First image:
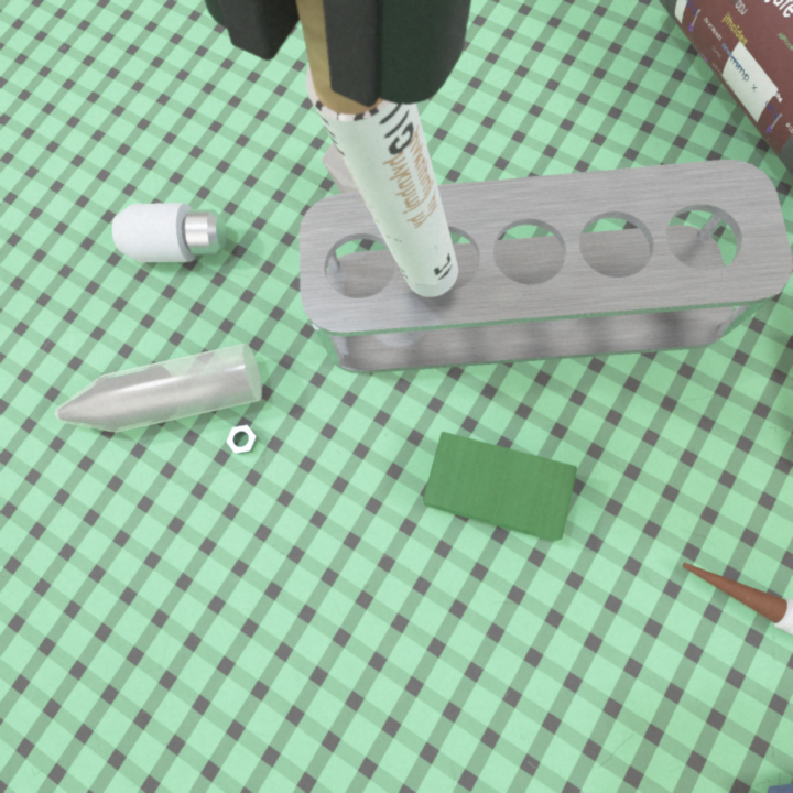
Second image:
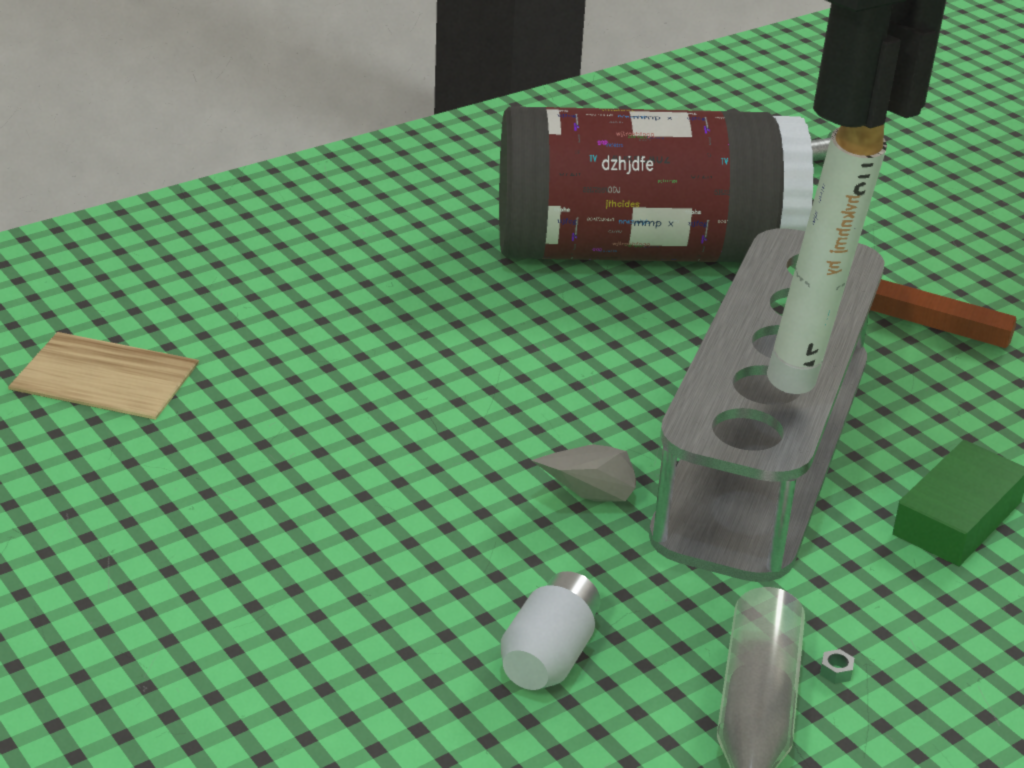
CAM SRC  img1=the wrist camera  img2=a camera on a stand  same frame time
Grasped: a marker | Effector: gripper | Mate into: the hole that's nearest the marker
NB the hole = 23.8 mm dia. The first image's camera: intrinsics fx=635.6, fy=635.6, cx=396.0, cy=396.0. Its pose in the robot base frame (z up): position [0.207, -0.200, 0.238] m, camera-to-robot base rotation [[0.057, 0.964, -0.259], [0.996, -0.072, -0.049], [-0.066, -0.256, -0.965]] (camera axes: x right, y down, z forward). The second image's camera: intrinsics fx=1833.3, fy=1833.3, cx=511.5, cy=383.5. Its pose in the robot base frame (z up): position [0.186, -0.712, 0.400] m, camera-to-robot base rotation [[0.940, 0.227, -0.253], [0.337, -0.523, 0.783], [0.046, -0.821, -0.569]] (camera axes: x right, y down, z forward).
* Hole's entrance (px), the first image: [444, 258]
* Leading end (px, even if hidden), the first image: [431, 272]
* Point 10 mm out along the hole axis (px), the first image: [444, 243]
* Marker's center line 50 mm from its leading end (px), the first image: [404, 202]
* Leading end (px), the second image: [791, 378]
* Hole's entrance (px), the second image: [767, 384]
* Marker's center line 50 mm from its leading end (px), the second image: [823, 265]
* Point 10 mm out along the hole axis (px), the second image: [770, 360]
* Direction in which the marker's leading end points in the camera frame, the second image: [-0.10, 0.72, 0.68]
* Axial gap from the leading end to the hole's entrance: 8 mm
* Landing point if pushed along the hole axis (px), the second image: [788, 397]
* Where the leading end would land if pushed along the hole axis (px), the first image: [432, 282]
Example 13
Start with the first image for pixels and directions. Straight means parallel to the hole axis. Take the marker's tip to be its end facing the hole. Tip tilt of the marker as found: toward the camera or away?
As found, the tip is tilted 6.6° away from the camera.
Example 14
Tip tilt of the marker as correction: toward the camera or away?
As correction, the tip should be tilted 6.6° toward the camera.
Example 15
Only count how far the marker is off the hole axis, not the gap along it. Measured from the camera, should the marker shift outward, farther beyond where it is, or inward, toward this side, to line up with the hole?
Outward
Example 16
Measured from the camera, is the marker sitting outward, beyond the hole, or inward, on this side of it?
Inward
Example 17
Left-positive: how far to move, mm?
-4 mm
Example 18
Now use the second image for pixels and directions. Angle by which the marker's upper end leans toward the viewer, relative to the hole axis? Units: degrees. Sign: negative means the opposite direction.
7.9
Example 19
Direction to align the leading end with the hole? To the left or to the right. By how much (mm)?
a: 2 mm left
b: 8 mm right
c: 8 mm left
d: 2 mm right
c
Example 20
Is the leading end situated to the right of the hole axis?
Yes
